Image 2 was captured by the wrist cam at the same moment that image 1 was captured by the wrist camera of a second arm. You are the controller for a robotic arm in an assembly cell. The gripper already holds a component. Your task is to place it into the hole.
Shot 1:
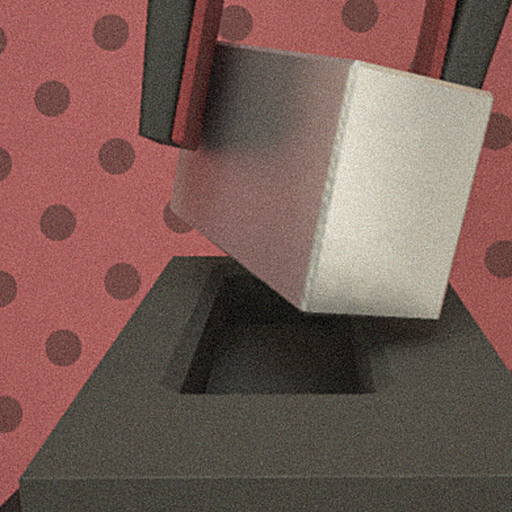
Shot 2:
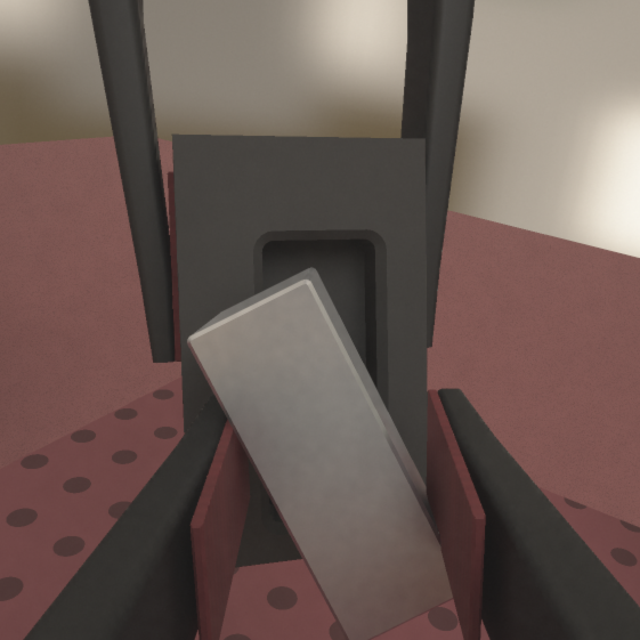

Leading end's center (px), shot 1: [284, 258]
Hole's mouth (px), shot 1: [283, 312]
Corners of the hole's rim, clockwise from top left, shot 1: [223, 265], [350, 265], [379, 387], [174, 388]
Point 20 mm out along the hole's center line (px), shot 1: [282, 183]
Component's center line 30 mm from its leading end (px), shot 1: [322, 67]
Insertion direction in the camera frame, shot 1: [-0.01, 0.96, 0.27]
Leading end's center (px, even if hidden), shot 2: [331, 416]
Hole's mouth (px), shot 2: [324, 382]
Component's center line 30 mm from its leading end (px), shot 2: [330, 468]
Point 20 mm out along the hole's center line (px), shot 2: [343, 404]
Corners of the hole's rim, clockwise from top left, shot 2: [262, 240], [377, 238], [381, 514], [271, 527]
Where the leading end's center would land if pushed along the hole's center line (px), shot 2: [324, 407]
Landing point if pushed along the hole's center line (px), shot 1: [284, 302]

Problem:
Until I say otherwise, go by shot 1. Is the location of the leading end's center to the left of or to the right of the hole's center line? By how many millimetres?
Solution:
Right, 0.2 mm

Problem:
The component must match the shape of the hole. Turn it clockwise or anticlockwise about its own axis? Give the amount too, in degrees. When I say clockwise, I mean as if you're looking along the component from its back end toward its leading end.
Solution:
Clockwise, 26 degrees

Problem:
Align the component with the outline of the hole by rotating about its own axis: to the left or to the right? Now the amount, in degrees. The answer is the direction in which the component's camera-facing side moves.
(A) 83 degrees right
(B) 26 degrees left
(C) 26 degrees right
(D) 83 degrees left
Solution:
B

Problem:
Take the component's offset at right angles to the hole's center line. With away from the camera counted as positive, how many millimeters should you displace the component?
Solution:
-5.4 mm

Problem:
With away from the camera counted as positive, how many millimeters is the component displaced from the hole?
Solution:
5.4 mm

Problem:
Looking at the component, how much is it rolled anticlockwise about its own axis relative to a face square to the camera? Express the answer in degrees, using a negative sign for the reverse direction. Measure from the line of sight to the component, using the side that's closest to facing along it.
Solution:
27

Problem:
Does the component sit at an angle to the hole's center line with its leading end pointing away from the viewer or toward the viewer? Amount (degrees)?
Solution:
Toward, 1 degree

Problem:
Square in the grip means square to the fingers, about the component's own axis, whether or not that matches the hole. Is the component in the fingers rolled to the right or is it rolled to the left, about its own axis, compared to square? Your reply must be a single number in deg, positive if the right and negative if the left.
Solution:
26

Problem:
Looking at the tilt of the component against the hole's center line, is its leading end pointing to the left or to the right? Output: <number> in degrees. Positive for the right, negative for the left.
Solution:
-11

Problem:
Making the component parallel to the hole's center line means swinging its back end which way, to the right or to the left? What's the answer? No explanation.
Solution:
Left

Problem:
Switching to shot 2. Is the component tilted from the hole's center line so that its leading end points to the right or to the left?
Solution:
Right

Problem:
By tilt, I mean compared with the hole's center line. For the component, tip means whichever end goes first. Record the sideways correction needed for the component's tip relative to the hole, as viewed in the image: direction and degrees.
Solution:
Left, 11°

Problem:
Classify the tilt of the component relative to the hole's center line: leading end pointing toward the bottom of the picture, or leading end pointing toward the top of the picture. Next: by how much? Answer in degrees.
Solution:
Up, 1 degree

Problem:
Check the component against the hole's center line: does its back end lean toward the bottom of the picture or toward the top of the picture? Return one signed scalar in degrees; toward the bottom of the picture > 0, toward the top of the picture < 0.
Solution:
1
